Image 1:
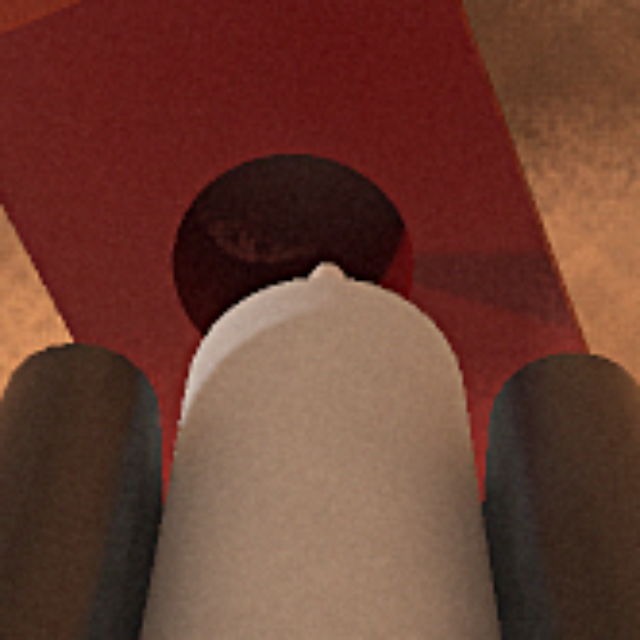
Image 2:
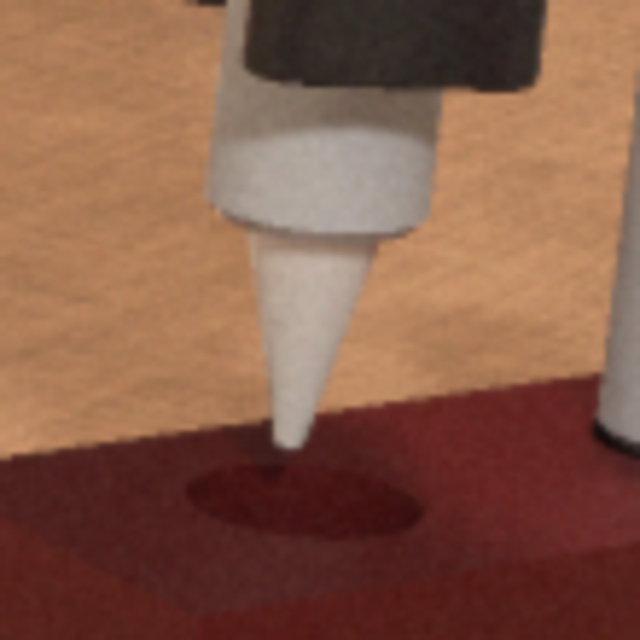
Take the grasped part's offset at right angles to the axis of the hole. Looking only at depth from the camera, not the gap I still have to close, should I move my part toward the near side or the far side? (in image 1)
Toward the far side.
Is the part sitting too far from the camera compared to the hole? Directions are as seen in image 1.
No
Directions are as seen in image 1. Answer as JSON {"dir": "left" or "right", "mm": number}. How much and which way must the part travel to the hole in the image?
{"dir": "left", "mm": 2.2}
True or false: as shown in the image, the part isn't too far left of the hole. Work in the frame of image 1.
True
